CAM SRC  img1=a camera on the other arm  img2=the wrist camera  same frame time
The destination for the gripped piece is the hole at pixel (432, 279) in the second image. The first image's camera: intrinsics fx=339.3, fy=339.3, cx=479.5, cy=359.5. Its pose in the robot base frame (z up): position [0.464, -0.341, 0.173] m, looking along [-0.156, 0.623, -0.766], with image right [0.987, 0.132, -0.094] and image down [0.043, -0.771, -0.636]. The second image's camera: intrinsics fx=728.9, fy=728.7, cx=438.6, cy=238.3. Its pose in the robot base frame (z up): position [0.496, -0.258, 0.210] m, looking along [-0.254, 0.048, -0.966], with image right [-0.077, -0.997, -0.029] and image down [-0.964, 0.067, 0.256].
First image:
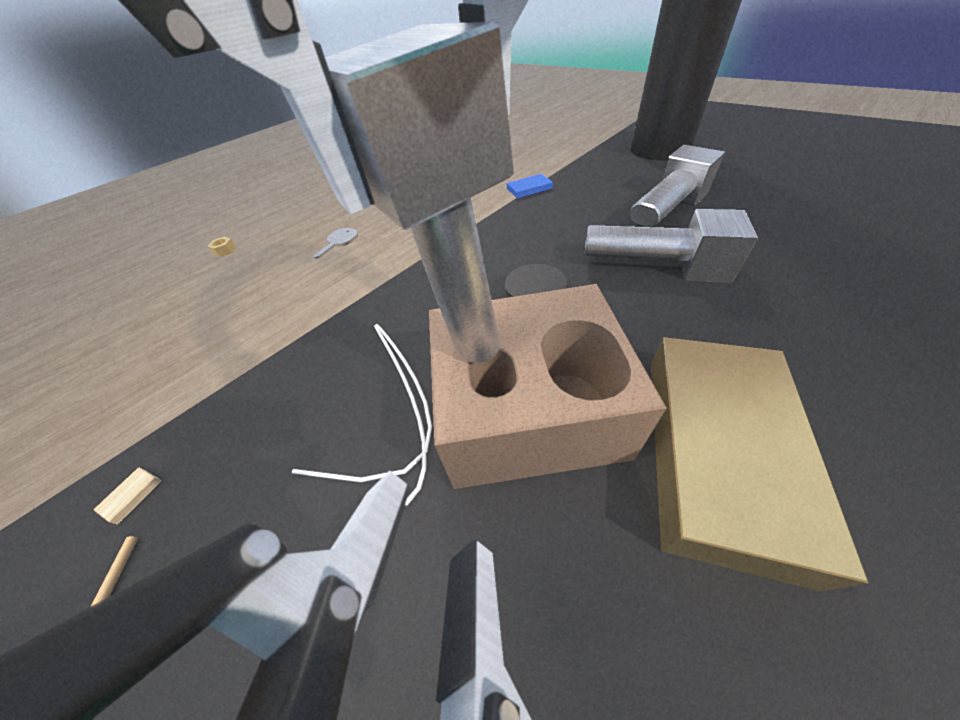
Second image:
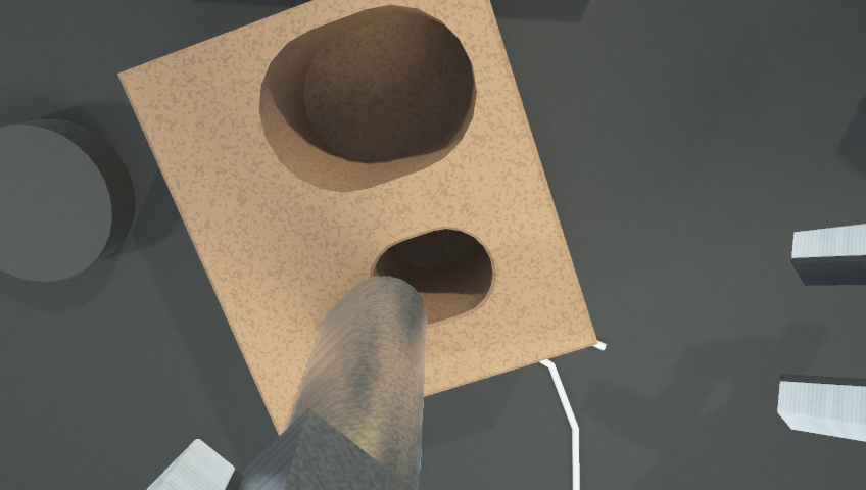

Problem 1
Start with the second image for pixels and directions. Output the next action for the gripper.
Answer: Tilt the gripped piece's back end 2.6° left and 4.3° towards the camera, pivoting on its tip. Roll it 26.8° clockwise, as seen from its back end. Move the gripped piece 10.7 mm right and 12.6 mm towards the camera. Then slide it straight in.
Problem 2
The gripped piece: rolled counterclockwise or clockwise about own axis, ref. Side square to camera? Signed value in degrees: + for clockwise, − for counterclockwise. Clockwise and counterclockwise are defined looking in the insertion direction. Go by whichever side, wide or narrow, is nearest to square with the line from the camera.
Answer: 32.3
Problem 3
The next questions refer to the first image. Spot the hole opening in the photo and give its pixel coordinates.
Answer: (492, 370)
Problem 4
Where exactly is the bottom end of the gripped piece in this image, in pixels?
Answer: (476, 344)
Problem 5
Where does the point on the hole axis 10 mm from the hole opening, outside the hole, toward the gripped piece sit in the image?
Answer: (490, 356)
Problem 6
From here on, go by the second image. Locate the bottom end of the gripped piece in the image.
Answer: (374, 322)
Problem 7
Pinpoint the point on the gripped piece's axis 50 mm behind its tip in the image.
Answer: (348, 457)
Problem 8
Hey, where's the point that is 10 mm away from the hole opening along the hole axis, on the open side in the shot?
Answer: (430, 293)
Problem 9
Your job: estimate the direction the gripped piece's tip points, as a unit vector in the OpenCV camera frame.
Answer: [0.00, -0.34, 0.94]
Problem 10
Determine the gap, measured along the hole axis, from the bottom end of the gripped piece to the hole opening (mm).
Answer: 2.3 mm
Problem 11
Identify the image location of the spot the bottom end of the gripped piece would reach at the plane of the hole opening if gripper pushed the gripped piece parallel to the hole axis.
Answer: (375, 319)
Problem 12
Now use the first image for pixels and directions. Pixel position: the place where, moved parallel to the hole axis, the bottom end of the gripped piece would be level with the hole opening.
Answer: (476, 347)
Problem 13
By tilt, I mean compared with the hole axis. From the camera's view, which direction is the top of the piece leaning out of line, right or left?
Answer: Left
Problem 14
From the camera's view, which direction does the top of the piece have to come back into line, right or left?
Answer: Right
